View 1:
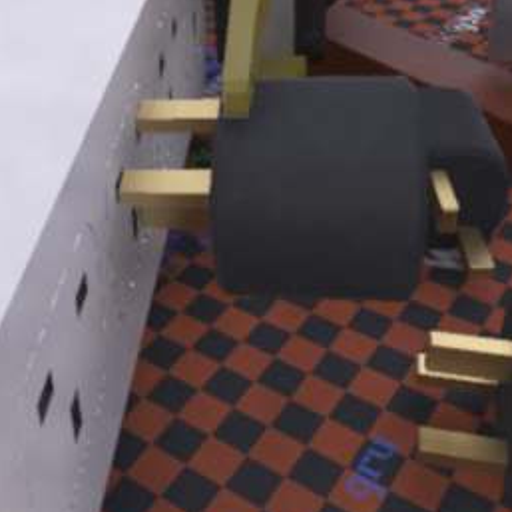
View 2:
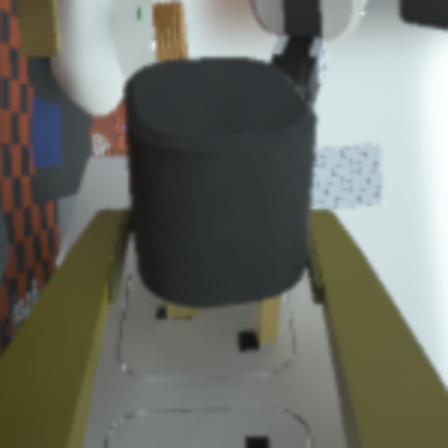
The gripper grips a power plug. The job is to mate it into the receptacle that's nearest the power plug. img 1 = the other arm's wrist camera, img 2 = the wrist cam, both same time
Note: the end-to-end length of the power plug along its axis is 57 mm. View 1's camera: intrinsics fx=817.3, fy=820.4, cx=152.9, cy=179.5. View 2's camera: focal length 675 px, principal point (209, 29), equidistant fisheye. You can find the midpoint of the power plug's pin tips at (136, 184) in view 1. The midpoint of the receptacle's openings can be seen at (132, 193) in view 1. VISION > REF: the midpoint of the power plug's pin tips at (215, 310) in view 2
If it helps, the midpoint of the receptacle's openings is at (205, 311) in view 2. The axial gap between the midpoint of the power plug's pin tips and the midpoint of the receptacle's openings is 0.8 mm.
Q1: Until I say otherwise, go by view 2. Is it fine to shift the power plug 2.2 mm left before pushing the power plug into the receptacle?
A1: Not yet. Swing the power plug's rear end 3° left, pivoting on its tip. Roll it 10° clockwise, as seen from its rear end. Then make that move, and slide it straight in.
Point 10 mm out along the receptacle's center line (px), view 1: (179, 196)
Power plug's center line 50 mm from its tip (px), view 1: (378, 187)
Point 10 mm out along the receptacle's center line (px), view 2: (203, 279)
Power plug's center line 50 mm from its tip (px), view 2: (215, 121)
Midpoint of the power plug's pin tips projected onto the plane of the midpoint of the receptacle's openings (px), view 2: (215, 312)
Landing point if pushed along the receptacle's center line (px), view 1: (132, 184)
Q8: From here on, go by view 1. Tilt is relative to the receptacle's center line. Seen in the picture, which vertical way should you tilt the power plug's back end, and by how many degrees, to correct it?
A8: Down, 2°
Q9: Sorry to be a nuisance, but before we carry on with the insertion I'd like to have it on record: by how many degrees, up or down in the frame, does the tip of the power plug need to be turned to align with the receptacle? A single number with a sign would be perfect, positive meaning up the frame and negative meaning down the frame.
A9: +2°
